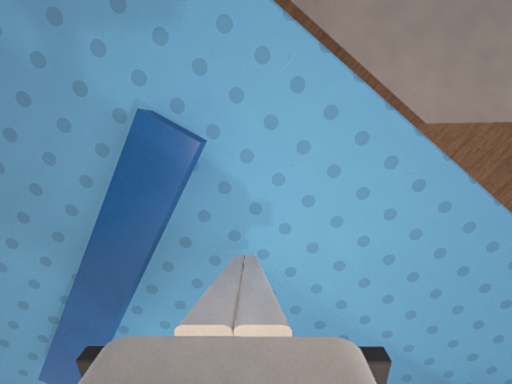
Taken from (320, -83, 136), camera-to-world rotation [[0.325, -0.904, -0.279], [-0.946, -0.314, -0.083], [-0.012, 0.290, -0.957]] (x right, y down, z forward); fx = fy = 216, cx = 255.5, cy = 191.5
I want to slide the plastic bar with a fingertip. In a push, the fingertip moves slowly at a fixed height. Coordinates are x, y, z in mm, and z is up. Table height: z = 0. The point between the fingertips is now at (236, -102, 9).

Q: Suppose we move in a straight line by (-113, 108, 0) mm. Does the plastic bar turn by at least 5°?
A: Yes.
